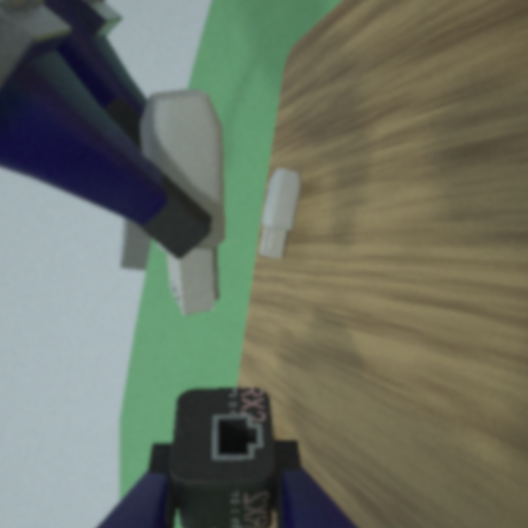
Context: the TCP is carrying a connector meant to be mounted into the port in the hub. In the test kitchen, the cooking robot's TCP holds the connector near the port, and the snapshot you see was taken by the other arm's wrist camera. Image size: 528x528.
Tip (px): [191, 299]
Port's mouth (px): [232, 436]
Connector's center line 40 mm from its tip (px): [179, 114]
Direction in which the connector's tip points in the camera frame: [0.01, 0.74, 0.67]

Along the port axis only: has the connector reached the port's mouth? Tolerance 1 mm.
No
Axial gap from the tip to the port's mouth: 29.2 mm
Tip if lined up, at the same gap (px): [228, 331]
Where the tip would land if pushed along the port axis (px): [200, 400]

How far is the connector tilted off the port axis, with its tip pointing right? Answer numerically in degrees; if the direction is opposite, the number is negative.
0

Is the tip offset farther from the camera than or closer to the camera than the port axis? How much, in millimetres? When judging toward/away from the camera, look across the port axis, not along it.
Farther, 13.0 mm

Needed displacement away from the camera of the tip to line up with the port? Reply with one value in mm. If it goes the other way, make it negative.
-13.0

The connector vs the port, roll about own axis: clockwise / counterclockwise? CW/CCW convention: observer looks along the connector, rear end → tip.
Counterclockwise

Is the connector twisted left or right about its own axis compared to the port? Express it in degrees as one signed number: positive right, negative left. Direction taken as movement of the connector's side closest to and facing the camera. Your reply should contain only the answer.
+19

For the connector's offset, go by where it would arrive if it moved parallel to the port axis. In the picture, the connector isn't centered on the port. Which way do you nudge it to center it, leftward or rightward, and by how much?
Rightward, 7.2 mm

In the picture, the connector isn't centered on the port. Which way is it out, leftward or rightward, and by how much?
Leftward, 7.2 mm
